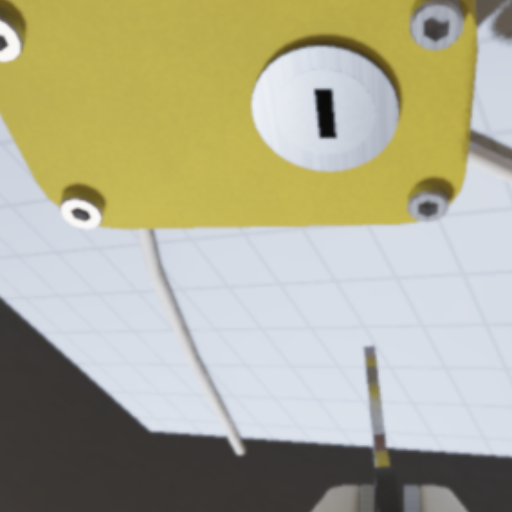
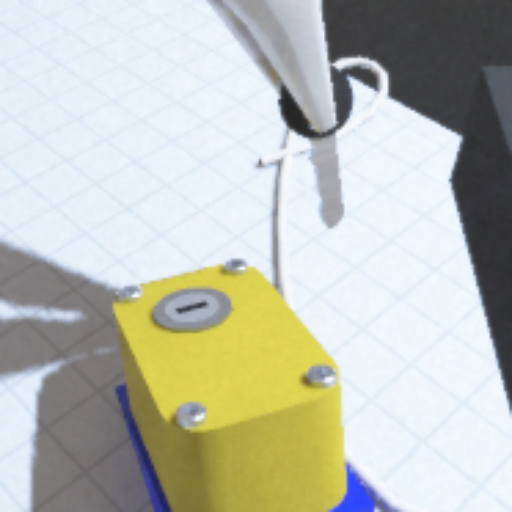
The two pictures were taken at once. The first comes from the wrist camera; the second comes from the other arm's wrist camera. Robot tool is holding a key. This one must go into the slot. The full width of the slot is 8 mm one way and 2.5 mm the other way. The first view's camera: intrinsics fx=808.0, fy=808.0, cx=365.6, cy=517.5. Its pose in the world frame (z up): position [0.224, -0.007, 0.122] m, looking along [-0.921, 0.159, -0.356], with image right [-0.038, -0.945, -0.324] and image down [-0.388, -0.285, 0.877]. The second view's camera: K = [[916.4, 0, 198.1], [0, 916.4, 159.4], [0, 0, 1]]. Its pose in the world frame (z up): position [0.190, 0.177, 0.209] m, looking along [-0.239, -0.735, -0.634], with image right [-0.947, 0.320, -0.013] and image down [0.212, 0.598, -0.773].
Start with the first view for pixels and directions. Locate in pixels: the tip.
(369, 349)
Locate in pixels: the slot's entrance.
(325, 114)
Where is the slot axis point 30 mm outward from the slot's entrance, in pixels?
(317, 295)
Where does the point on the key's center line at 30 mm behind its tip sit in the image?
(386, 504)
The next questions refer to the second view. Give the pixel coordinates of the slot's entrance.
(192, 307)
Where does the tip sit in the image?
(330, 226)
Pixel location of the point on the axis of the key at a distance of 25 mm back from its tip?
(320, 134)
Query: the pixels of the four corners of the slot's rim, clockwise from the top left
(175, 309), (205, 301), (208, 305), (178, 314)
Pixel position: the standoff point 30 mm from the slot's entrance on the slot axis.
(177, 198)
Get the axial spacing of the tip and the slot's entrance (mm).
10.0 mm
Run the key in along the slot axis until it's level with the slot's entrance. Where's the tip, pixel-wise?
(332, 260)
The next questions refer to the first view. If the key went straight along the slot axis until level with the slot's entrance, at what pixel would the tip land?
(369, 303)
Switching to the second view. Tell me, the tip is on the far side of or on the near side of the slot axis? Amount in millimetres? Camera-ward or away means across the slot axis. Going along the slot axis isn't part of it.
Far side, 17.3 mm
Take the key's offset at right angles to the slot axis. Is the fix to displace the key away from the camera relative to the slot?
No
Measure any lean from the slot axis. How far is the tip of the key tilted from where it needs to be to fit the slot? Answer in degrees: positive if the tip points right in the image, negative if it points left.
+2°
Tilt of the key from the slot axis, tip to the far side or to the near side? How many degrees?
Near side, 6 degrees
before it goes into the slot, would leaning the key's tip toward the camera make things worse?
yes
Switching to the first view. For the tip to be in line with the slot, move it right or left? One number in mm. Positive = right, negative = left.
-7.6
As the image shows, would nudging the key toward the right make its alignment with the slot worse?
Yes
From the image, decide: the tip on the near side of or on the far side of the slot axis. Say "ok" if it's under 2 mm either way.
Far side
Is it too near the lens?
No
